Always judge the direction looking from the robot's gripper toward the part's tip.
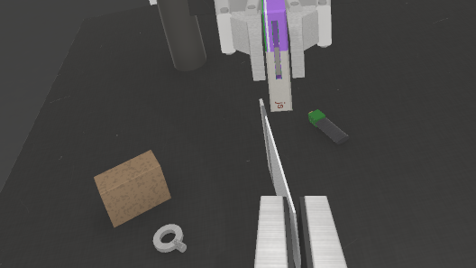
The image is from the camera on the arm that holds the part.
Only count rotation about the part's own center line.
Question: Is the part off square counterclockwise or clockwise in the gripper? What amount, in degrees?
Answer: 6 degrees counterclockwise
